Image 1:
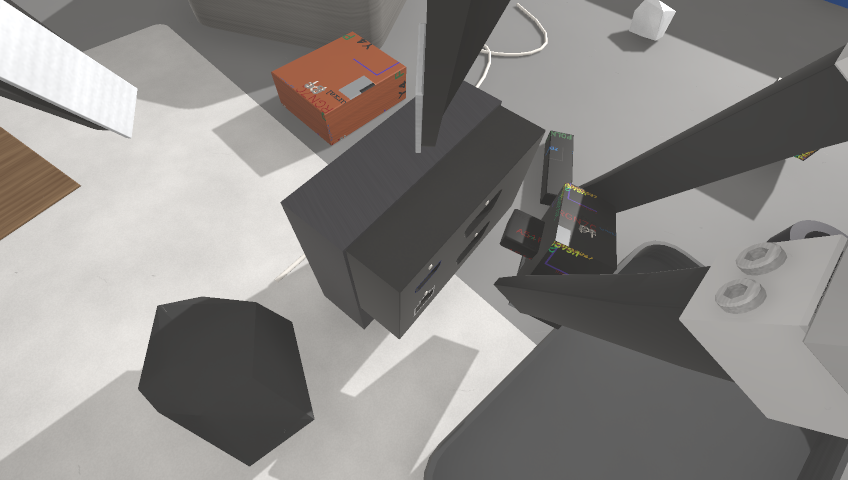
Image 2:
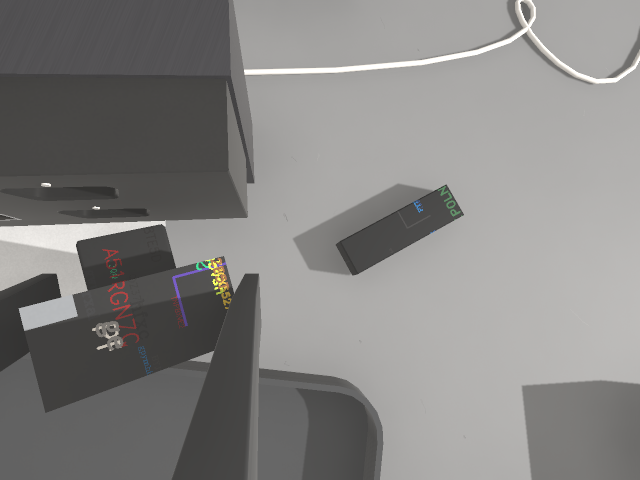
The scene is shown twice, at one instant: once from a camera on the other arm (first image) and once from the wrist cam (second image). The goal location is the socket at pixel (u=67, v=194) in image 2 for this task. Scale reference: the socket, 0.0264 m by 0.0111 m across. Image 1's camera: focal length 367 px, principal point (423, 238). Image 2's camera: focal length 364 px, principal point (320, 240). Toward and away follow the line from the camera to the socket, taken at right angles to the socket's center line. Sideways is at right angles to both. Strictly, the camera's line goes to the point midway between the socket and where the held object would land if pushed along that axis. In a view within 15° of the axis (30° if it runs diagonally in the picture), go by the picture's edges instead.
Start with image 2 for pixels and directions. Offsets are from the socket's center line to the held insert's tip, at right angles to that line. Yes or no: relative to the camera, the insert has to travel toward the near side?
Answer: Yes

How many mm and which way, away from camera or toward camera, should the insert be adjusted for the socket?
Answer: 6 mm toward the camera.

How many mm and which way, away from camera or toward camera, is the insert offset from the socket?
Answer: 6 mm away from the camera.

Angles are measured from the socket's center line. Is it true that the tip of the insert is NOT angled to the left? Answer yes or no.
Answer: no

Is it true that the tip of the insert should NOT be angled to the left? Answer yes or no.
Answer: yes

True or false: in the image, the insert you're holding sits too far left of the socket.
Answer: False
